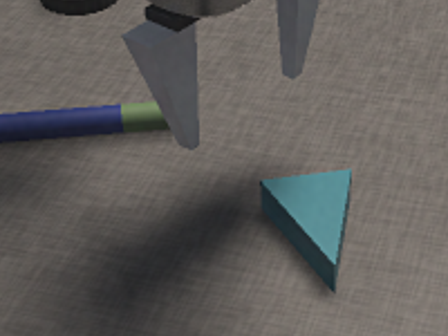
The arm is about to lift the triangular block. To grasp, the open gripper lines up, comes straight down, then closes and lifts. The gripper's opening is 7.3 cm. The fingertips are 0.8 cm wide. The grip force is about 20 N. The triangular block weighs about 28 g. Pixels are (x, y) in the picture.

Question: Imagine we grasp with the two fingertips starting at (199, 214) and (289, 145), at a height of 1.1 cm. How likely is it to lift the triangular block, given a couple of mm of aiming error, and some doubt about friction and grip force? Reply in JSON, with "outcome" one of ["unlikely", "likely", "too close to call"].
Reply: {"outcome": "unlikely"}
